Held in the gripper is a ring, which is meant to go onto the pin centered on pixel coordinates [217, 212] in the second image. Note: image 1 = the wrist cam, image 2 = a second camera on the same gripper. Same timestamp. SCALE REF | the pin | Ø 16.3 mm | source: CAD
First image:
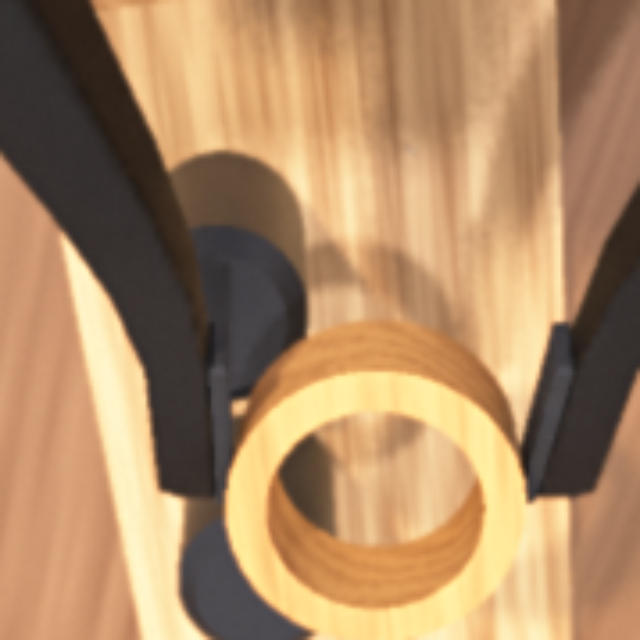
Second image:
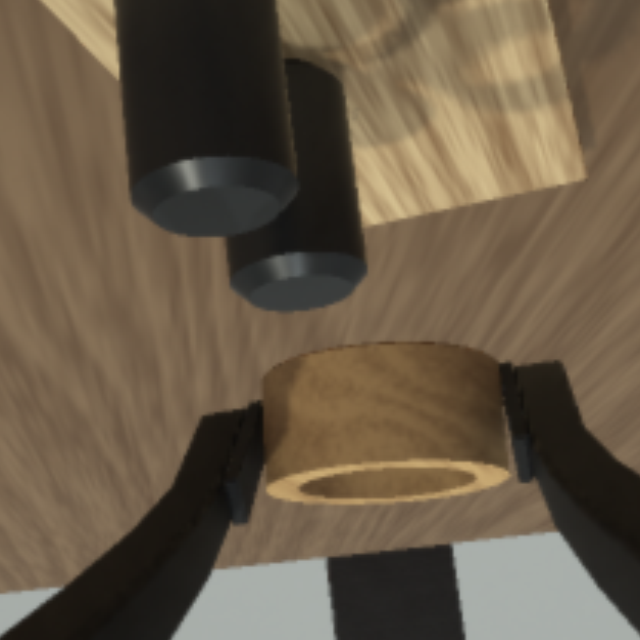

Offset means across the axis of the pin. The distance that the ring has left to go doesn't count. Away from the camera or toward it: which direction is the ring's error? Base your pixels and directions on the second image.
Away from the camera.
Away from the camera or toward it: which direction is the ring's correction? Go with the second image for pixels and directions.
Toward the camera.
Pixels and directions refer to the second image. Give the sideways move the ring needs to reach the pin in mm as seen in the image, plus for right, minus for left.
-14 mm
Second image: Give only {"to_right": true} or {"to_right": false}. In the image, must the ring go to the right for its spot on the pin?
{"to_right": false}
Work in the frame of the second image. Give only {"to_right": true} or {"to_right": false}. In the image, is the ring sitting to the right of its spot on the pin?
{"to_right": true}
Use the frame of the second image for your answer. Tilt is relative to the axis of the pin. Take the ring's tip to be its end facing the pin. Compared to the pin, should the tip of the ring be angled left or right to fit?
Left.
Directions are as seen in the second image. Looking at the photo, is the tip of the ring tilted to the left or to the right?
To the right.
